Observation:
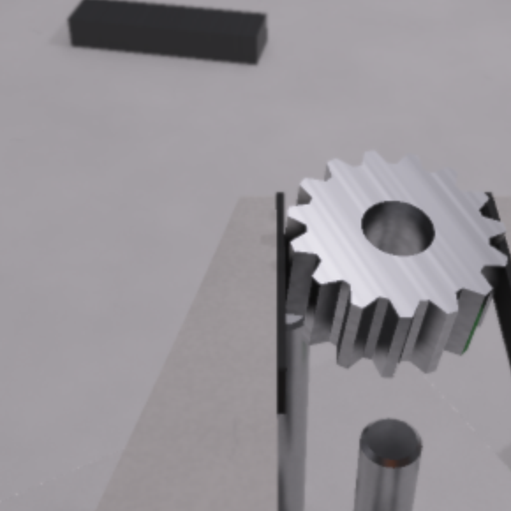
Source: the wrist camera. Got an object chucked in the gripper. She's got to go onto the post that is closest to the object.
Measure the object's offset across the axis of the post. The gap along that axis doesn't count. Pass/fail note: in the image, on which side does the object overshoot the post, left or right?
Left
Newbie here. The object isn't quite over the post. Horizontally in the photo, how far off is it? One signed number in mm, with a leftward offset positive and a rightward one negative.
+3.8 mm
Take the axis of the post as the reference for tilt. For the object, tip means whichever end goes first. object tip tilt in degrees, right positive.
-6
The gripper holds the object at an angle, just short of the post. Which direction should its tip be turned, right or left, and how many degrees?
Right, 6 degrees
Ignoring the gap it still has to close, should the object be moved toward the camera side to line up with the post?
Yes
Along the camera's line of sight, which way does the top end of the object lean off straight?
Toward the camera
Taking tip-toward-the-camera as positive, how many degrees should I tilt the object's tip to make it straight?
8 degrees
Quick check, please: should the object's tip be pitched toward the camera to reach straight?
Yes
